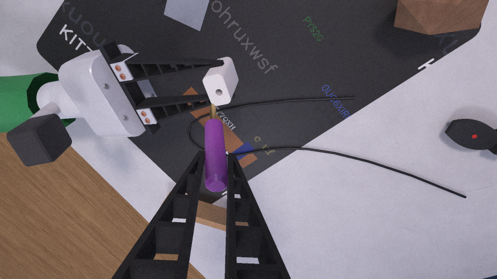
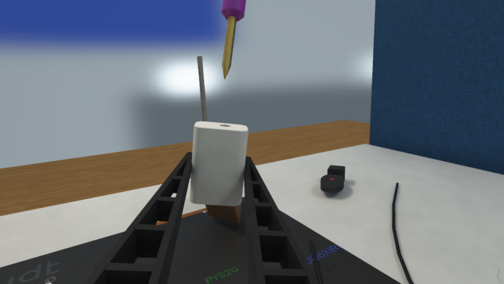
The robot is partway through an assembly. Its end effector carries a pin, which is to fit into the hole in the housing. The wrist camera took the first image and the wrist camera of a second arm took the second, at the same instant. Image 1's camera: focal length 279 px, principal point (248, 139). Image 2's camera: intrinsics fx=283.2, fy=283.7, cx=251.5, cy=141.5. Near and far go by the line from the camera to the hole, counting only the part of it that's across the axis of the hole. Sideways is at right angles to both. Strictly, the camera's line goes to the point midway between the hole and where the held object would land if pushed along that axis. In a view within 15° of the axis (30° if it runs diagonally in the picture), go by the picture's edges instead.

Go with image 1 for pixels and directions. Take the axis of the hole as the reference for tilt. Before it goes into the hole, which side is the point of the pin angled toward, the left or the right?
It's angled toward the left.
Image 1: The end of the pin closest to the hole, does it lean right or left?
It leans left.
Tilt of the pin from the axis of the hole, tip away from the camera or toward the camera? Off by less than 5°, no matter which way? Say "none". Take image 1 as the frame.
Away
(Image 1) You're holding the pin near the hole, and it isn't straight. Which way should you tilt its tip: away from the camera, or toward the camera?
toward
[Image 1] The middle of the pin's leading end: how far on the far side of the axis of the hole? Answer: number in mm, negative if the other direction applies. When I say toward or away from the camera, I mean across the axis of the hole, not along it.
-2
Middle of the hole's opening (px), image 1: (218, 92)
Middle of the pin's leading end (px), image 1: (212, 103)
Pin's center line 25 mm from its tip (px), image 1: (213, 121)
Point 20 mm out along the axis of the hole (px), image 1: (212, 105)
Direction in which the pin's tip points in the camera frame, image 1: [-0.13, -0.55, 0.82]
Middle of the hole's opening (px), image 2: (225, 125)
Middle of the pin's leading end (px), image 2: (224, 78)
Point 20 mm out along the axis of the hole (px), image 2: (228, 83)
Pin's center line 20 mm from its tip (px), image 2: (230, 37)
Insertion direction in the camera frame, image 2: [-0.11, 0.97, 0.22]
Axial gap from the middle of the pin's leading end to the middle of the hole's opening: 22 mm
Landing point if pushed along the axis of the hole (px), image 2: (220, 124)
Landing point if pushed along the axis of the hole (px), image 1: (219, 89)
